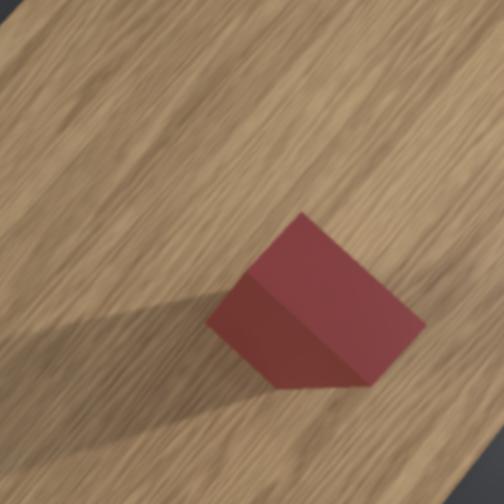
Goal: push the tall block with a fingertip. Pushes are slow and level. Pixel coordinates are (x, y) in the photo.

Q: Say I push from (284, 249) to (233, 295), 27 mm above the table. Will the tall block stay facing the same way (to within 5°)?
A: No
